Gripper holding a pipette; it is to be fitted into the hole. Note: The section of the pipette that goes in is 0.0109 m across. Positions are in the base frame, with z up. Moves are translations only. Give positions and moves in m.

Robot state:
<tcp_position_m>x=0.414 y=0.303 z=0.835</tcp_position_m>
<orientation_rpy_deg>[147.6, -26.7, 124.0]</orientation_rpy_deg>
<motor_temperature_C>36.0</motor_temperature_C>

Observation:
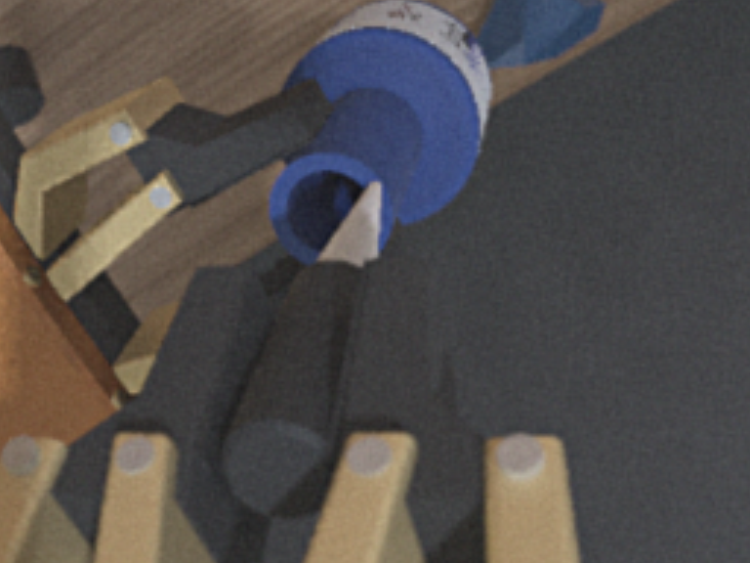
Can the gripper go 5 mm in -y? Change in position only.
x=0.000 y=-0.005 z=0.000
